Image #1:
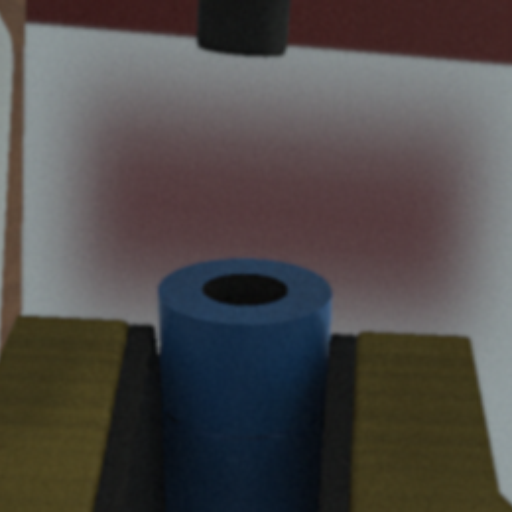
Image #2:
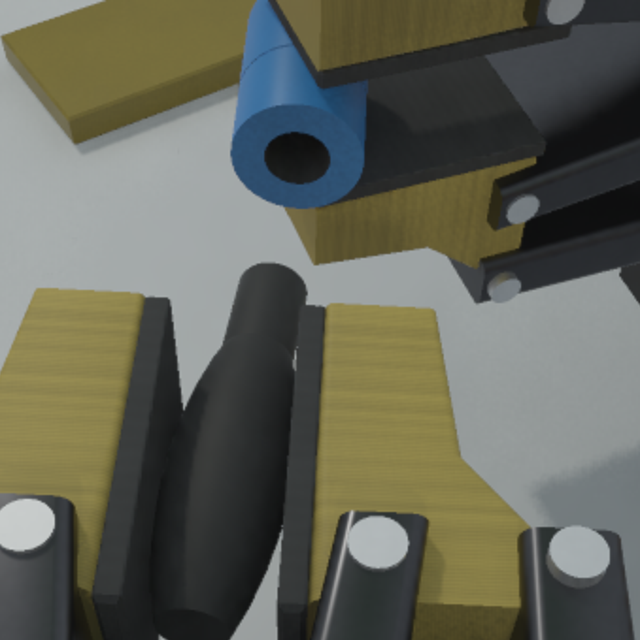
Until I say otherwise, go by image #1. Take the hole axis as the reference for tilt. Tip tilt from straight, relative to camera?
5° toward the camera.
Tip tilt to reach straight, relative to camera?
5° away from the camera.
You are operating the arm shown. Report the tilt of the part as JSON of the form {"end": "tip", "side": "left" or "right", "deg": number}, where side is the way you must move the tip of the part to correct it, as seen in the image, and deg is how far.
{"end": "tip", "side": "right", "deg": 3}
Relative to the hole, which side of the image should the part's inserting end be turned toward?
Right
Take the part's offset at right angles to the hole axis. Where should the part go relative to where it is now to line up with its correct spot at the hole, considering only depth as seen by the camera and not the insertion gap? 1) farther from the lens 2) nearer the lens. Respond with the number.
2
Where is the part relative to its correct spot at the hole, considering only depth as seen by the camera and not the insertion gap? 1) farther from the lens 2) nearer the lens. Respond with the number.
1
